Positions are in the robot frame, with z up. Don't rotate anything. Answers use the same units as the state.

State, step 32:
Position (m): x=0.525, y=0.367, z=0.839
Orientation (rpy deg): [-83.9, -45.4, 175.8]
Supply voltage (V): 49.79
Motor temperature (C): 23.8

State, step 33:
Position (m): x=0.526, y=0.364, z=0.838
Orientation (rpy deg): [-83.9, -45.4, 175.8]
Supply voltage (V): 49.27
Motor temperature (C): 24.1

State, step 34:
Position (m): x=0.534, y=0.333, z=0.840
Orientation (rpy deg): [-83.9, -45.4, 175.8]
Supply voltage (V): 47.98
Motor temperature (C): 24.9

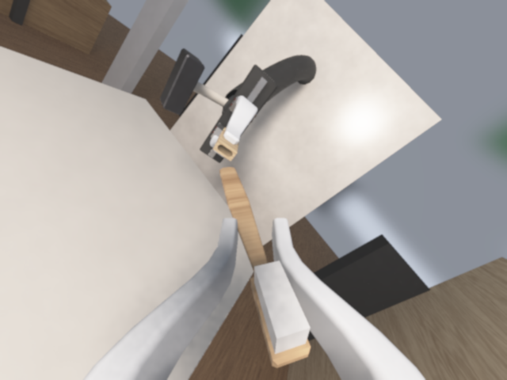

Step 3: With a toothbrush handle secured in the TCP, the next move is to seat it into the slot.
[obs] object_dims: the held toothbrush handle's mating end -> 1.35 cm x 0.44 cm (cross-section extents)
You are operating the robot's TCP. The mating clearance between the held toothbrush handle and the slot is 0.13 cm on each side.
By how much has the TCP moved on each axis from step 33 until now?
x=0.008, y=-0.031, z=0.002
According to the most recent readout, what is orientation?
[-83.9, -45.4, 175.8]
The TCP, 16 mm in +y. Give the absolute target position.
x=0.534, y=0.349, z=0.840
